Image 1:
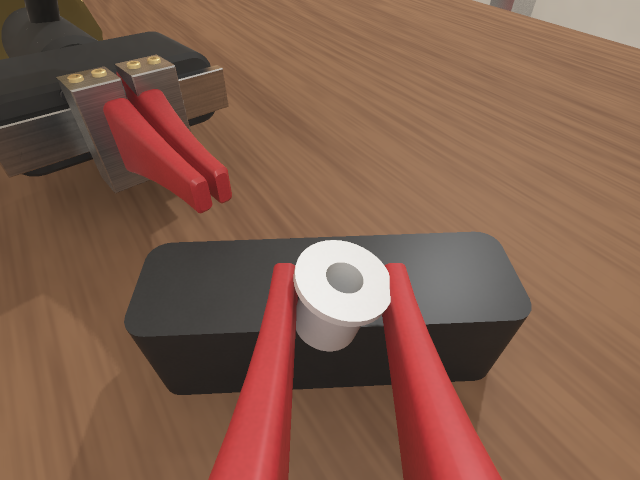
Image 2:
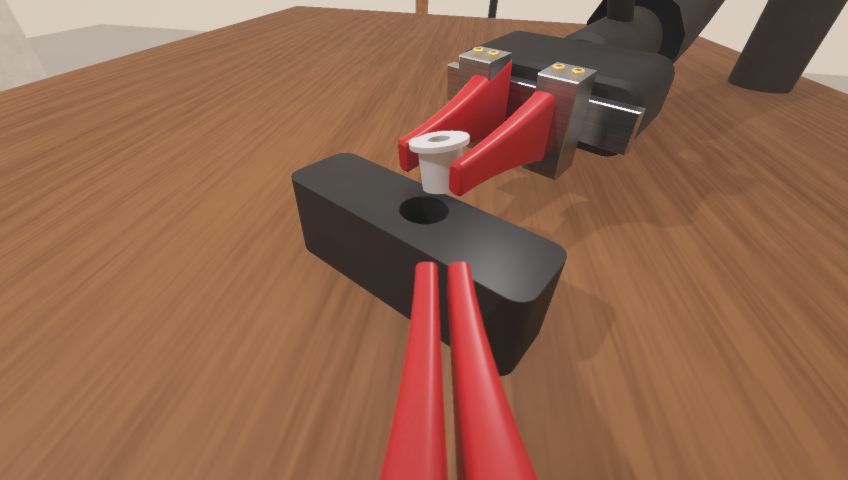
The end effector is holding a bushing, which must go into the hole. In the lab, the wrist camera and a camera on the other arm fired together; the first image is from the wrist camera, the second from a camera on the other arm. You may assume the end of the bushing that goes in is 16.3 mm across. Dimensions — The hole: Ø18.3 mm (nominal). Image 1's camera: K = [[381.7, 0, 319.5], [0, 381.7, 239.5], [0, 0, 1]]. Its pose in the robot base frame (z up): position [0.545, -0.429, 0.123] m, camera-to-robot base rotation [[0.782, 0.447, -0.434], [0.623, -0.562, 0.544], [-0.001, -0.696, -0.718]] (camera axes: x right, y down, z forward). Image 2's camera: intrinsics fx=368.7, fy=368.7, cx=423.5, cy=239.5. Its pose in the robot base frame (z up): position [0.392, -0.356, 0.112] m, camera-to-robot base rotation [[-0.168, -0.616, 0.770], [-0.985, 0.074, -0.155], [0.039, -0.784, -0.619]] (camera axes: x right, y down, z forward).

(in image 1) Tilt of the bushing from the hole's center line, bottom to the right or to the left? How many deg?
left, 13°

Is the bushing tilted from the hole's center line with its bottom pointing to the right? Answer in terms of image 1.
no

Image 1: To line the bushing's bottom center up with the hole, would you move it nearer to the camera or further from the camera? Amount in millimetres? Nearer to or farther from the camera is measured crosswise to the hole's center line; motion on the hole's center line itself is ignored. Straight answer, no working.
further, 14 mm

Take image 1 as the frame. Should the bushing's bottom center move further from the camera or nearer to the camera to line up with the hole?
further
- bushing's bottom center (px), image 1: [325, 321]
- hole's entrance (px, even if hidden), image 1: [316, 284]
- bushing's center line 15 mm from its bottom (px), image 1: [341, 286]
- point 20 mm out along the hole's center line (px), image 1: [315, 235]
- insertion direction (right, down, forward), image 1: [0.00, 0.70, 0.72]
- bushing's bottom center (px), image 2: [443, 185]
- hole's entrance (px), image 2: [423, 209]
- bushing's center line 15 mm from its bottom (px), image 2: [439, 147]
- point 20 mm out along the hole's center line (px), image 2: [426, 159]
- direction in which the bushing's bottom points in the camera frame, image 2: [0.13, 0.86, 0.49]
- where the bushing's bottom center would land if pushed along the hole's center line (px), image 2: [443, 193]
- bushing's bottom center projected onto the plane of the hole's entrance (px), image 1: [325, 328]

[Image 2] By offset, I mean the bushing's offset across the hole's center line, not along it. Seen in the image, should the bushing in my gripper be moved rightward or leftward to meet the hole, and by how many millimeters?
Leftward, 7 mm

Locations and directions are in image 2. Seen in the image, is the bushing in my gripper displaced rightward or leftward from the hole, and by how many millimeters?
Rightward, 7 mm

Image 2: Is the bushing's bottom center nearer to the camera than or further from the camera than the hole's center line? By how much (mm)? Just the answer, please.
further, 12 mm

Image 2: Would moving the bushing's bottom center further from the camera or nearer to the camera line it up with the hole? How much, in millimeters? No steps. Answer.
nearer, 12 mm
